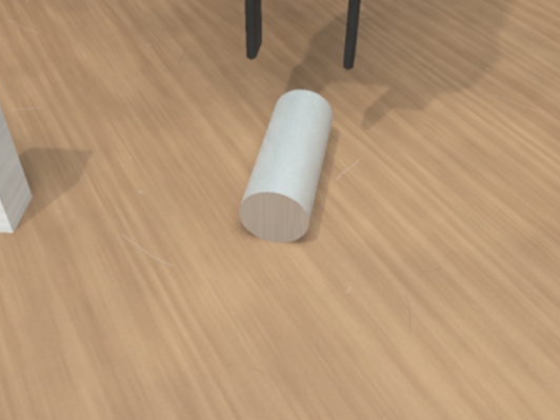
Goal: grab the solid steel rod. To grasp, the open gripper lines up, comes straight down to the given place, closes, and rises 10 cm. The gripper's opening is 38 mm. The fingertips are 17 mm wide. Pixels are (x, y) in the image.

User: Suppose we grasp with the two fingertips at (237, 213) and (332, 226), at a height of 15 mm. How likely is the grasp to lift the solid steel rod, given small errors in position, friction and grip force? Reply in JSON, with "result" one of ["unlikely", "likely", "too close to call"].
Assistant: {"result": "too close to call"}
